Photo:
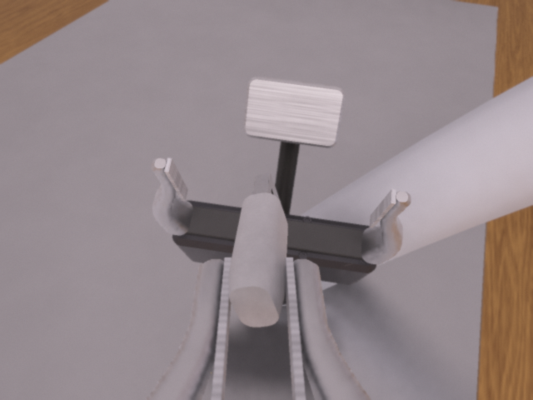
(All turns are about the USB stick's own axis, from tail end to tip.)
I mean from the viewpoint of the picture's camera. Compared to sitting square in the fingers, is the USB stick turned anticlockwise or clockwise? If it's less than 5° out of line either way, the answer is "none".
Anticlockwise

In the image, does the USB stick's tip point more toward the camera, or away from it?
Away

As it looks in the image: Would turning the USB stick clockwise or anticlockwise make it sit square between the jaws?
Clockwise
